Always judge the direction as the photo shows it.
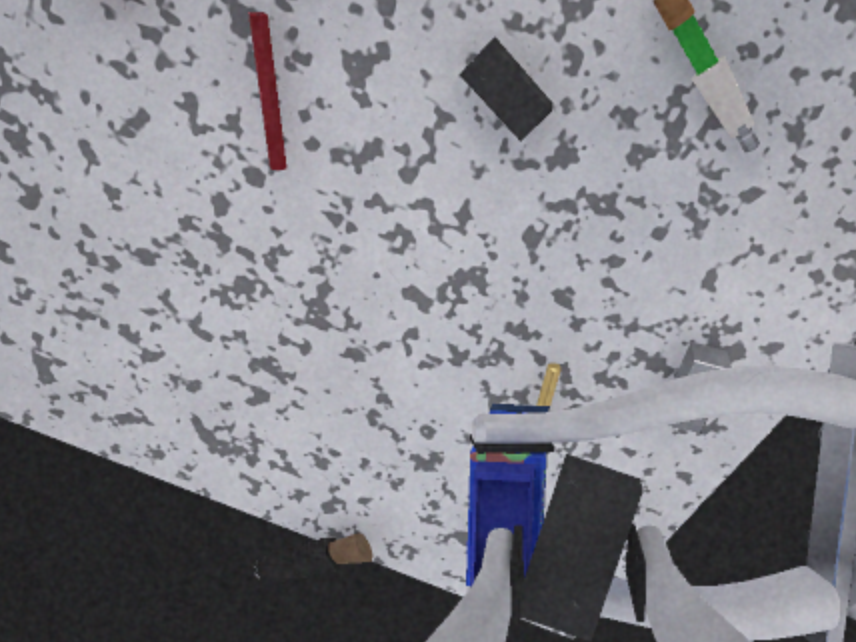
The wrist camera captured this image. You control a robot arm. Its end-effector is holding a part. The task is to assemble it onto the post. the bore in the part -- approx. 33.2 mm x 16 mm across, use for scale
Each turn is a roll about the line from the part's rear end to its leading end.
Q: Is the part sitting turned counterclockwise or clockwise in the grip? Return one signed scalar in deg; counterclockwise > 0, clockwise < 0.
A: -19
